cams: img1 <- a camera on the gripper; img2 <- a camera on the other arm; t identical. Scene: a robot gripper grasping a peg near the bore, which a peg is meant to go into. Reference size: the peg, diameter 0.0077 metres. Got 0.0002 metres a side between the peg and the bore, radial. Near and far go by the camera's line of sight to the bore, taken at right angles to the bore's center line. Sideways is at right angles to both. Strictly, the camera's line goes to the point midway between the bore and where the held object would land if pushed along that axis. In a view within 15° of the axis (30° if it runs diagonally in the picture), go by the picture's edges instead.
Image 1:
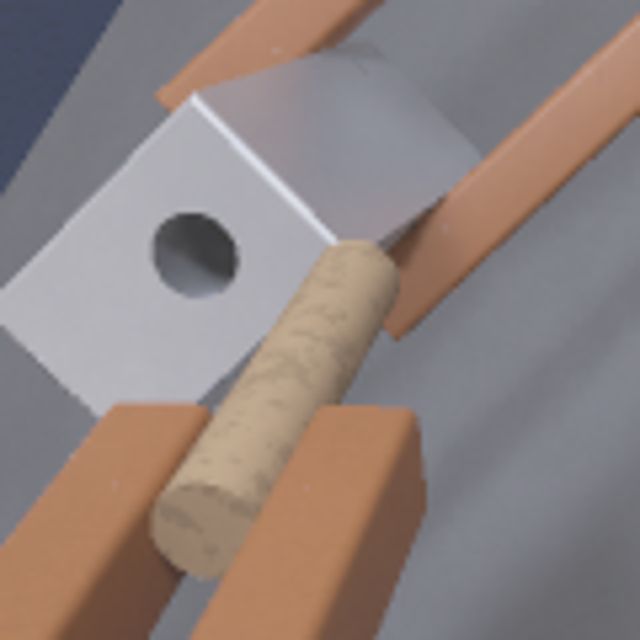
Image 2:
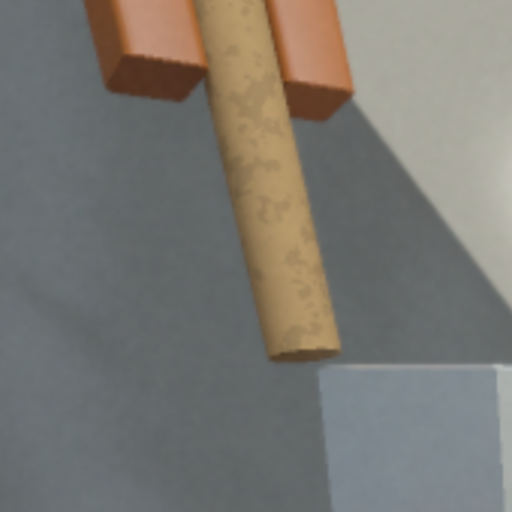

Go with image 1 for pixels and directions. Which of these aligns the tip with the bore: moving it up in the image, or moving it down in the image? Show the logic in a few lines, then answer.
Tip at (357, 279), bore at (195, 256)
Gap along the axis ≈ 0.9 mm
Pushed straight in, it lands at (360, 277)
Its miss has a component of 19.1 px down in the image
Scale that way ≈ 10.89 px/mm
Offset = 19.1 / 10.89 = 1.8 mm
Answer: up
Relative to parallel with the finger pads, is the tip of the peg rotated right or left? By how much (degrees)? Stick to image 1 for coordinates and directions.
0 degrees
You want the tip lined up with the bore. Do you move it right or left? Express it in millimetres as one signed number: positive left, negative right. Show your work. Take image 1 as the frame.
Tip at (357, 279), bore at (195, 256)
Gap along the axis ≈ 0.9 mm
Pushed straight in, it lands at (360, 277)
Its miss has a component of 163.8 px right
Scale that way ≈ 10.84 px/mm
Offset = 163.8 / 10.84 = 15.1 mm
Answer: 15.1
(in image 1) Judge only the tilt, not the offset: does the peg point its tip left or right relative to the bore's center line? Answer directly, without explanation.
left
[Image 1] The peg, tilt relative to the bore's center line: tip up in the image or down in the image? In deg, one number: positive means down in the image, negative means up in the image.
-11
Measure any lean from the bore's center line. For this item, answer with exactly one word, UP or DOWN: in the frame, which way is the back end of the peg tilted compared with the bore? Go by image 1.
DOWN
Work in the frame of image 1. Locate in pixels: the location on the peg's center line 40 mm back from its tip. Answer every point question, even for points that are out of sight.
(221, 507)
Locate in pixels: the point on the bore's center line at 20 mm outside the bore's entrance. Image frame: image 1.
(97, 308)
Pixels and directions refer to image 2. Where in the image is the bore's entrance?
(438, 366)
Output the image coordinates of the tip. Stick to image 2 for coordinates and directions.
(305, 356)
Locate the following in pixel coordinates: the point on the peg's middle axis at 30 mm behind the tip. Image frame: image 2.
(241, 73)
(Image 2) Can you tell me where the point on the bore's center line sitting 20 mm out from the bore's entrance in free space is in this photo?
(424, 190)
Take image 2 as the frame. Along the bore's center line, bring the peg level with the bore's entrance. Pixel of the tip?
(306, 364)
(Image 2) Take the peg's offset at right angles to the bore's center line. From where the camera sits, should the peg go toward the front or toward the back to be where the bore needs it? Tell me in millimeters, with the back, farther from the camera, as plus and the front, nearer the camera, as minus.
+5.1 mm
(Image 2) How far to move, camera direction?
5.1 mm away from the camera.
